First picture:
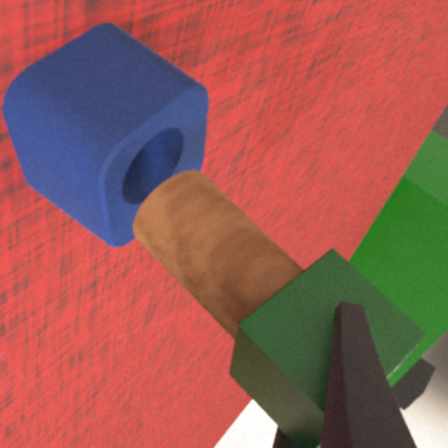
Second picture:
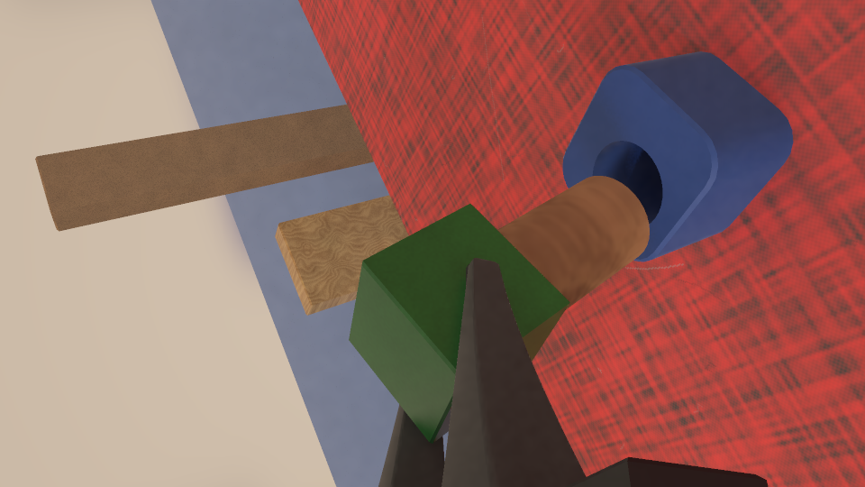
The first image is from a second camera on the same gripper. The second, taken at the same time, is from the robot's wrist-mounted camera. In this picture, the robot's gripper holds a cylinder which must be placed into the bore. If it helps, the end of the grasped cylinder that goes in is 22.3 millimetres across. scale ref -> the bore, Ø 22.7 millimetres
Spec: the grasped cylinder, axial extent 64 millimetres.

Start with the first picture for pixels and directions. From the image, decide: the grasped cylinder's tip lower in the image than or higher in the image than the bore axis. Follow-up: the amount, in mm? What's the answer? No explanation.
lower, 5.5 mm
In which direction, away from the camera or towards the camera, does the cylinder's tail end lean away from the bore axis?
towards
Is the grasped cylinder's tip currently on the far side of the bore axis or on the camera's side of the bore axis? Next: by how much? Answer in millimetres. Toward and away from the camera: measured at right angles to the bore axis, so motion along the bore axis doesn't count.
camera's side, 4.3 mm
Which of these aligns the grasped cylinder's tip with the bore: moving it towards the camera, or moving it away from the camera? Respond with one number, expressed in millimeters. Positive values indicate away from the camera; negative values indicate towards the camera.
4.3
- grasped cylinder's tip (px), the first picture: (171, 207)
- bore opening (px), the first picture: (154, 167)
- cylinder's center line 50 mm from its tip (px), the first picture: (318, 353)
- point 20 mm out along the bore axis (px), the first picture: (217, 212)
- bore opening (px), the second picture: (625, 185)
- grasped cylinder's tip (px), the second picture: (608, 219)
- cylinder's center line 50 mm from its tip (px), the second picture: (454, 320)
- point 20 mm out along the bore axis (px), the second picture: (566, 203)
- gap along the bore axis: 11.4 mm
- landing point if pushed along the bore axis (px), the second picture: (641, 208)
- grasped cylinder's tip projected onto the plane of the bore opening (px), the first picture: (134, 180)
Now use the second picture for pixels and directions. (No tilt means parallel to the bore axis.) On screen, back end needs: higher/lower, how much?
Higher, 10°
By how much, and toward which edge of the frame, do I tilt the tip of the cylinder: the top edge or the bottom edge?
10° toward the bottom edge
